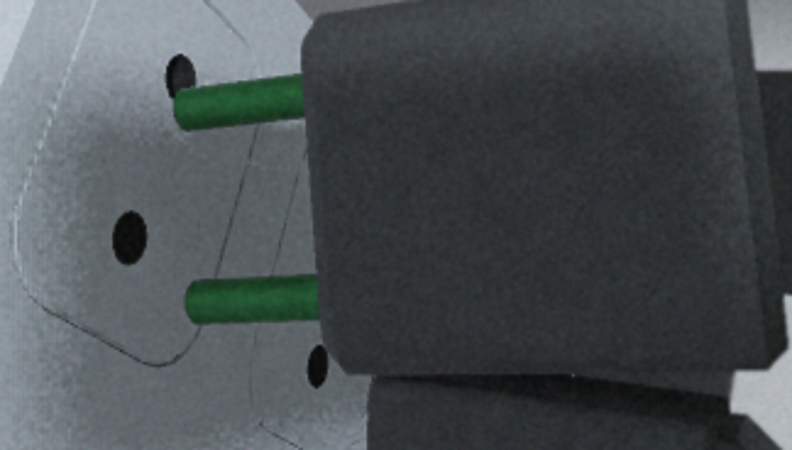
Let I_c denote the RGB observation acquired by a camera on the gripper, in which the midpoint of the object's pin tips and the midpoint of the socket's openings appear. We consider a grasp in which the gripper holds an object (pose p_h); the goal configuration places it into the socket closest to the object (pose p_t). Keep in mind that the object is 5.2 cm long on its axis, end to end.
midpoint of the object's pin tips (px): (186, 205)
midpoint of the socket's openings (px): (156, 156)
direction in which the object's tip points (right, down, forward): [-0.91, 0.11, 0.40]
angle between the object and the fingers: 10°
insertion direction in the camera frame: [-0.83, 0.02, 0.56]
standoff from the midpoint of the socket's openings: 7.7 mm
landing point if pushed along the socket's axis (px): (126, 203)
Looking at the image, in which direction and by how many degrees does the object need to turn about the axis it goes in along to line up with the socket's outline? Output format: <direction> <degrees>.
clockwise 25
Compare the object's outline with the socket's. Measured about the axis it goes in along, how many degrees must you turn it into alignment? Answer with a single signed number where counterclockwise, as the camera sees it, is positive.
-25 degrees
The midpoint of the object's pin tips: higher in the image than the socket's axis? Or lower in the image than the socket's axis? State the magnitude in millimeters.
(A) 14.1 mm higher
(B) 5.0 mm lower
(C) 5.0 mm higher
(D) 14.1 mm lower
B
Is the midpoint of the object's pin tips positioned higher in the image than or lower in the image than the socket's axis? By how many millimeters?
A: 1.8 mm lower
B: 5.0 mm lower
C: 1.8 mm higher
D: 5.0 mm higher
B
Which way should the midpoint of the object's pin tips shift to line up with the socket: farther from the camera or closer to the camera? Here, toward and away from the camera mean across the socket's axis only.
farther
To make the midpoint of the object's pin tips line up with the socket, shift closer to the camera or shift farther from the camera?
farther
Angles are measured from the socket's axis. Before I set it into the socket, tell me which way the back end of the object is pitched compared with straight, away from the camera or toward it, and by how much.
Away from the camera by 10°
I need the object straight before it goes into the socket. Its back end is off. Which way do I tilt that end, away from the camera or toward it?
Toward the camera.
